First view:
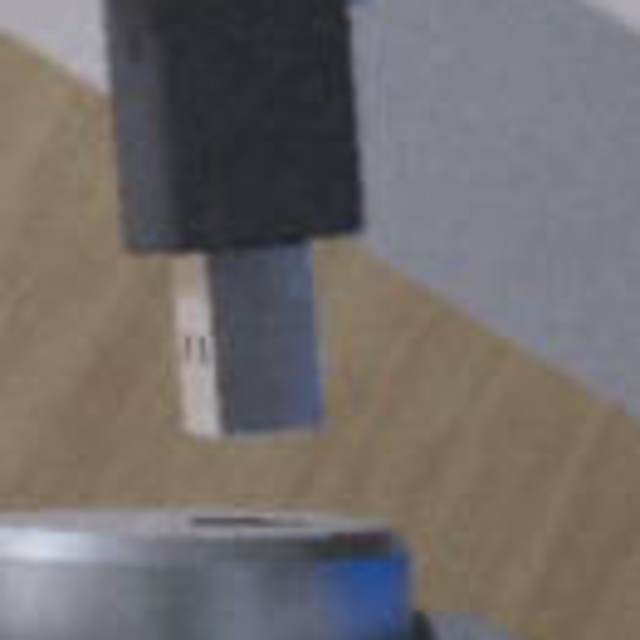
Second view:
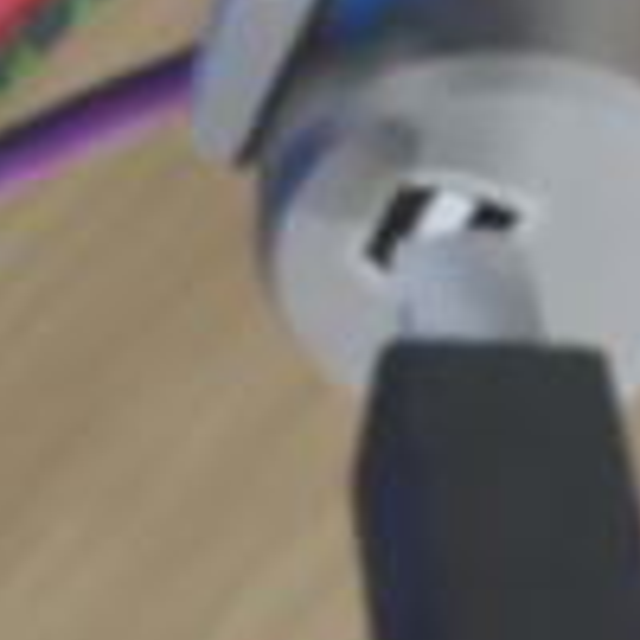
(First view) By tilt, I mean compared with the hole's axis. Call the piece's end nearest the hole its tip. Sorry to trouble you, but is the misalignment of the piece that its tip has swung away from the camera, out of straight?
Yes

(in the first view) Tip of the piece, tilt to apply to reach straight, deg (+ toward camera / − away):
4.0°

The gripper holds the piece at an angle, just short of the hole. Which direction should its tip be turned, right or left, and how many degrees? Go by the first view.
Left, 5.3 degrees

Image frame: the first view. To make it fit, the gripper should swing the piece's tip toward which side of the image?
Left

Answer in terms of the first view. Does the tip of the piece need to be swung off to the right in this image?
No.

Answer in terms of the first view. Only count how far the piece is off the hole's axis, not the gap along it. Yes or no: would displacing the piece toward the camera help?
No

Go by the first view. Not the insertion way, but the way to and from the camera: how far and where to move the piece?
2.3 mm farther from the camera

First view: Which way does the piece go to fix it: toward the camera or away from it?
Away from the camera, 2.3 mm.
